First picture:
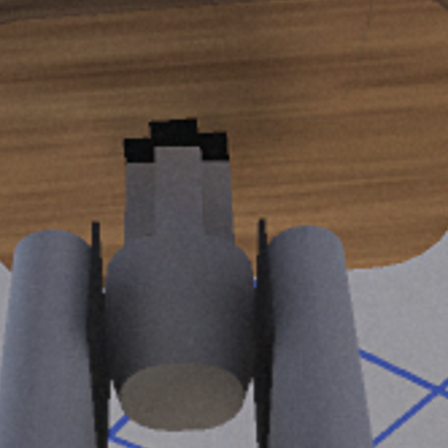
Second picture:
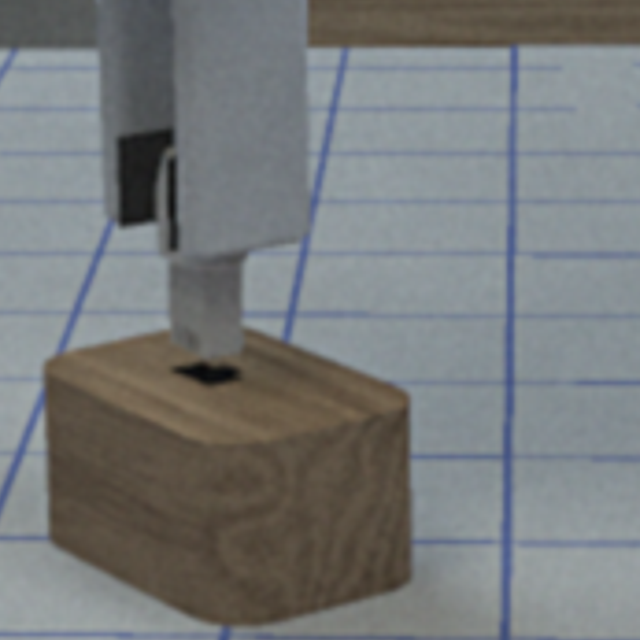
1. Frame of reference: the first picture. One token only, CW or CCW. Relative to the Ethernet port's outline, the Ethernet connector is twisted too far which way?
CW
